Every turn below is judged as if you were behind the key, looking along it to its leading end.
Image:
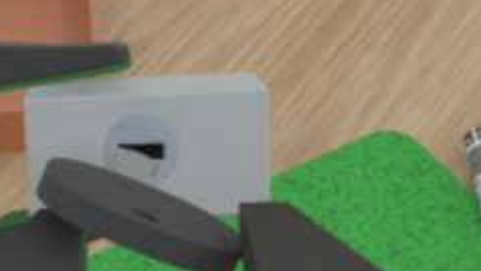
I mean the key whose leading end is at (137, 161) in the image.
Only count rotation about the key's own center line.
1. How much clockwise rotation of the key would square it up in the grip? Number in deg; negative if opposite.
-24
